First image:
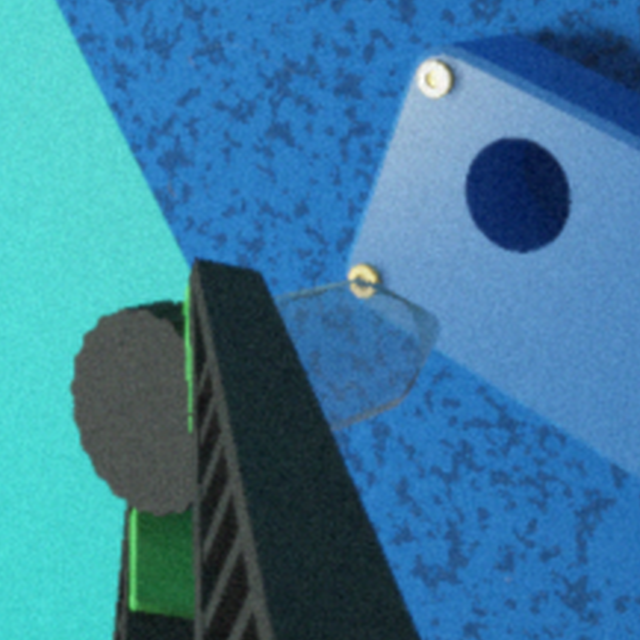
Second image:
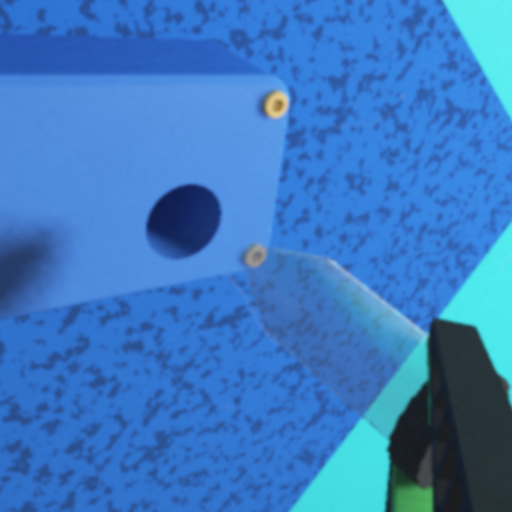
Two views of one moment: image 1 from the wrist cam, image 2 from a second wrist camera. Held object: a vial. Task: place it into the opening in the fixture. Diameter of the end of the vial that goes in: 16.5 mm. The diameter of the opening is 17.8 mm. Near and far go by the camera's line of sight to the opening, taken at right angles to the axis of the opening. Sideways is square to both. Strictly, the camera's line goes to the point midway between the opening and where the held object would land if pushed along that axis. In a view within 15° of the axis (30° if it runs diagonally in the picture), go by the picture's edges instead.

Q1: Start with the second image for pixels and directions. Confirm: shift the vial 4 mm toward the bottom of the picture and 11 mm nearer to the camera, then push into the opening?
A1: No. That move goes the wrong way. Swing the vial's back end 7° nearer to the camera, pivoting on its leading end. Shift the vial 4 mm toward the bottom of the picture and 11 mm further from the camera. Then guide it straight in.
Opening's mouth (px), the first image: x=517, y=195
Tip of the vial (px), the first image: x=426, y=326
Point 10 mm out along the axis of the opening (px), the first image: x=489, y=208
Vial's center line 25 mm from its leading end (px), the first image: x=311, y=362
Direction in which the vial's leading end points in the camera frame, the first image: [0.71, -0.12, 0.69]
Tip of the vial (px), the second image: x=249, y=254
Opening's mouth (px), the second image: x=184, y=222
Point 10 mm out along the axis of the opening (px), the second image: x=209, y=243
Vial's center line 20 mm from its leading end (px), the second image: x=323, y=315
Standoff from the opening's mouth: 32 mm
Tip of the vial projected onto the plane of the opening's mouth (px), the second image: x=163, y=182
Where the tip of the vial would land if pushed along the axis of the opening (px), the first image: x=524, y=268
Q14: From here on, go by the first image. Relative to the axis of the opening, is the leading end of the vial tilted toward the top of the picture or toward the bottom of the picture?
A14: Down
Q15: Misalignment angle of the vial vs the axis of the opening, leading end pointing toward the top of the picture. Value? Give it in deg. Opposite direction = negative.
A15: -7
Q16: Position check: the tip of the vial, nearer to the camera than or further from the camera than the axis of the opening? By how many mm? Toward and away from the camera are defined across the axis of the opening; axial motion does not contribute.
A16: 5 mm further
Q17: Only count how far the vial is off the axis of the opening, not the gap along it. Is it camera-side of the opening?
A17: No.
